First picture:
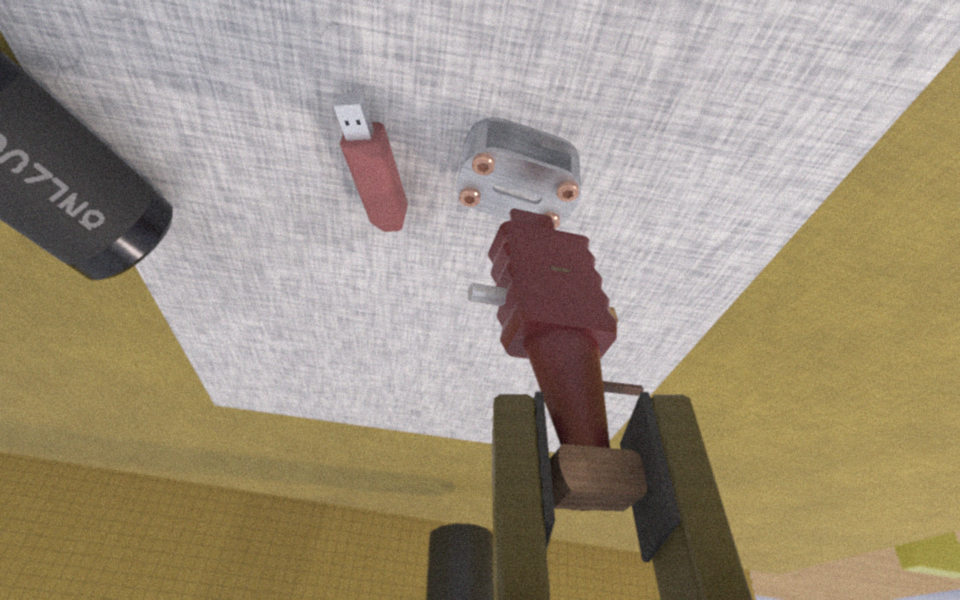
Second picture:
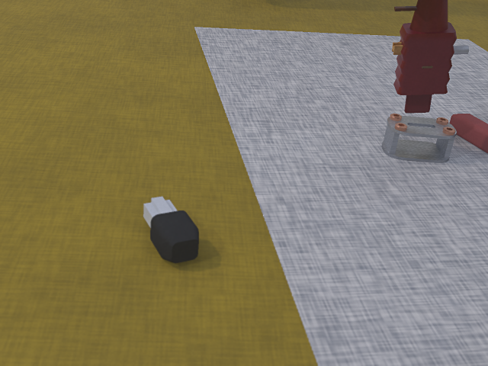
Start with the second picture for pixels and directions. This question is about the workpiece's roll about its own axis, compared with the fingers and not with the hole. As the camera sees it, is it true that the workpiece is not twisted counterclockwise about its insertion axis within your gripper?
Yes
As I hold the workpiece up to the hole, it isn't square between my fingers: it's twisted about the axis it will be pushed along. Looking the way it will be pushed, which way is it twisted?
Clockwise
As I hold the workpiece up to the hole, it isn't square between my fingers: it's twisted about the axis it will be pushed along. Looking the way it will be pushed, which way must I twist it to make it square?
Counterclockwise
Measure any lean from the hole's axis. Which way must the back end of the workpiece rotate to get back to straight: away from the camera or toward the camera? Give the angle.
Away from the camera, 10°
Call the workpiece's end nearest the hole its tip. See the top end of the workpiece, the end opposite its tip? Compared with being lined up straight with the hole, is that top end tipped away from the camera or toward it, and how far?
Toward the camera, 10 degrees.
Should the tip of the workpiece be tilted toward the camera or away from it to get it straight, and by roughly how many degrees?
Toward the camera, 10°
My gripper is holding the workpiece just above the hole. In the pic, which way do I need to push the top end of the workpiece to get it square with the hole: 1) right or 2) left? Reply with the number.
1
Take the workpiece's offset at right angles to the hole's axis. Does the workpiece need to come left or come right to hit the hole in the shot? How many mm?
Right, 4.3 mm
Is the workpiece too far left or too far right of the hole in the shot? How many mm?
Left, 4.3 mm
